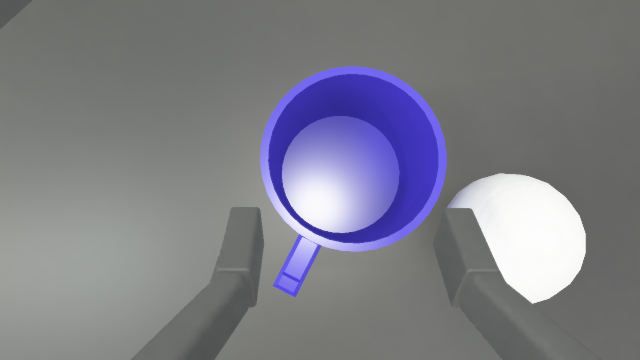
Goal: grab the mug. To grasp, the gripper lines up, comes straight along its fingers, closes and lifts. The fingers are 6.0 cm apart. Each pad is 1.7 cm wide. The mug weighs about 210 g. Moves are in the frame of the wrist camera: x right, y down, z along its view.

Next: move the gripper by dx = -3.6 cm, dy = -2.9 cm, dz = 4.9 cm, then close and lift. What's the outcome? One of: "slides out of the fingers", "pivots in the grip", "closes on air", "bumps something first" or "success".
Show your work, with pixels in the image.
Open fingertips: (202, 151) and (329, 152)
Their height above the table: 6.9 cm
Way in: clear.
The fingers overlap it by 2.3 cm from their tips.
Width at the pads: 0.8 cm
Once gripped, the pads press on it about 5° from head-on.
Weight: about 210 g
Center of mass: (340, 177)
The pads can hold that.
Answer: success
